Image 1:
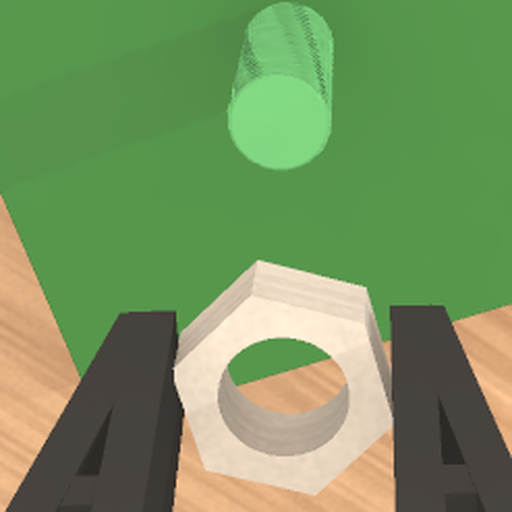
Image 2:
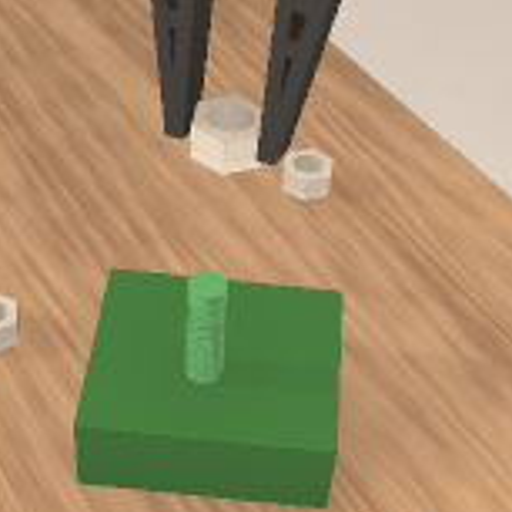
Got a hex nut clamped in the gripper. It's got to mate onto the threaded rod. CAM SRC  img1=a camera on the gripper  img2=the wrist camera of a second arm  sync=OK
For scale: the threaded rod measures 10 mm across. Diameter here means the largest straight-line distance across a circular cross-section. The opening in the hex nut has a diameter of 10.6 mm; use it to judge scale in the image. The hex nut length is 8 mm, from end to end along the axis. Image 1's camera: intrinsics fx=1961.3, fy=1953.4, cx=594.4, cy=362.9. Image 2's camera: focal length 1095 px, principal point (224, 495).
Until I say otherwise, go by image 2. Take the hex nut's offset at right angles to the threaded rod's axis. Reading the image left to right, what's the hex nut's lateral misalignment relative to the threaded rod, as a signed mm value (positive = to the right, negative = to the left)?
+2.9 mm
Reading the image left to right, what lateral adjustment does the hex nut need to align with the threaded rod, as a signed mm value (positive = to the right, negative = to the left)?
-2.9 mm
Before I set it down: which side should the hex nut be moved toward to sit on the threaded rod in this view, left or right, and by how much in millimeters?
Left, 2.9 millimeters
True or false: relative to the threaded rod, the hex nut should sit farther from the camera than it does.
False
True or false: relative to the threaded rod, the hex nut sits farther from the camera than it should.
True
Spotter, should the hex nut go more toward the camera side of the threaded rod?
Yes
